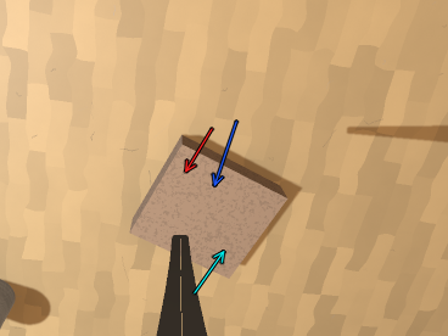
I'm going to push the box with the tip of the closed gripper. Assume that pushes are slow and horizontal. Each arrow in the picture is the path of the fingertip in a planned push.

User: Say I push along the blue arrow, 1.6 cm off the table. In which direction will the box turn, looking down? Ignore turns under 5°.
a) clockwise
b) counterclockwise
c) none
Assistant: c
